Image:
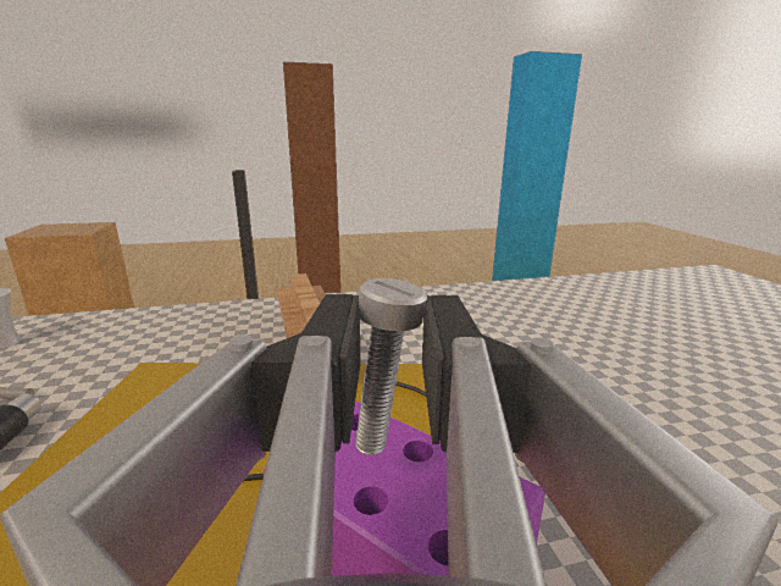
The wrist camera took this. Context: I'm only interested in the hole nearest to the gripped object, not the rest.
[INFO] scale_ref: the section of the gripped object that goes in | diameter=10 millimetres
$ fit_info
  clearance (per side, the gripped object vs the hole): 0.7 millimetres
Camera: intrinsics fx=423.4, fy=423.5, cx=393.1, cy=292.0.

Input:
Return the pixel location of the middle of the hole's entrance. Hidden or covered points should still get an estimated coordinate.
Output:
(370, 500)
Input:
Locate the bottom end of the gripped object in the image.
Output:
(370, 445)
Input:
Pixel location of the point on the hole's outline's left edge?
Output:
(353, 500)
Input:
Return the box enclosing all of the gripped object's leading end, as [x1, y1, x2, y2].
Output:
[355, 435, 384, 455]
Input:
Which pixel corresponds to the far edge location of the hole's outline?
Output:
(370, 486)
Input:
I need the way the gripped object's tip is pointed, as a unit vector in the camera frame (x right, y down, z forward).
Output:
[-0.14, 0.93, 0.35]
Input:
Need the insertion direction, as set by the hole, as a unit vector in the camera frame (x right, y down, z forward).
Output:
[-0.01, 0.94, 0.35]
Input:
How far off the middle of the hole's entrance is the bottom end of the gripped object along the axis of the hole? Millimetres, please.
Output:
16 mm
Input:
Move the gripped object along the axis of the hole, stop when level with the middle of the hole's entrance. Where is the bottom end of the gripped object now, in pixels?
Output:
(370, 482)
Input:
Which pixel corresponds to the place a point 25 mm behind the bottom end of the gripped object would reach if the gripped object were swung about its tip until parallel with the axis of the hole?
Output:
(369, 378)
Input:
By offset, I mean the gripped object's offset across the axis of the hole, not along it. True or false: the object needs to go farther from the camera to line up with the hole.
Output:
False
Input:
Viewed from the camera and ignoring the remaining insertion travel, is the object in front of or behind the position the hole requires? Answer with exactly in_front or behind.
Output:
behind
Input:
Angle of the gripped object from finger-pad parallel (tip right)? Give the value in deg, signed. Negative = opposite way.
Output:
-7.5
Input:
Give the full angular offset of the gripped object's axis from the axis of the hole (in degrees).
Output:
7.5
